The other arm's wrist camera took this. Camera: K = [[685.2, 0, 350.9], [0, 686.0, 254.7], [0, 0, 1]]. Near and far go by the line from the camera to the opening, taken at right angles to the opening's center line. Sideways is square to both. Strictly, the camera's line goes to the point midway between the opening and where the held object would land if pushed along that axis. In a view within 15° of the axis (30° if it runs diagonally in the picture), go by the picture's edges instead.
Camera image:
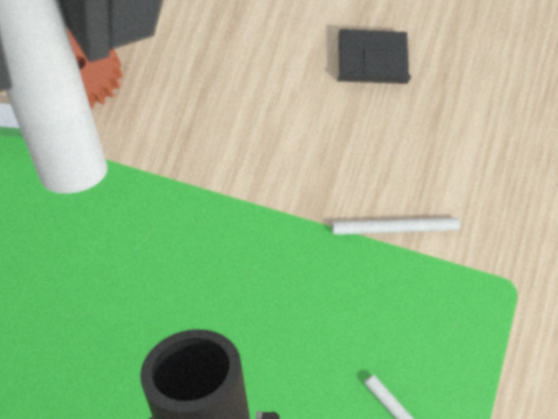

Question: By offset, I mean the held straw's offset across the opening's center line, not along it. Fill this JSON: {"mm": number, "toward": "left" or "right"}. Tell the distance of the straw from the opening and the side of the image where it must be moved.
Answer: {"mm": 6, "toward": "right"}

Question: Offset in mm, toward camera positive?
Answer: -9 mm

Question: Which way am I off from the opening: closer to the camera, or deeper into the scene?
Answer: Deeper into the scene.
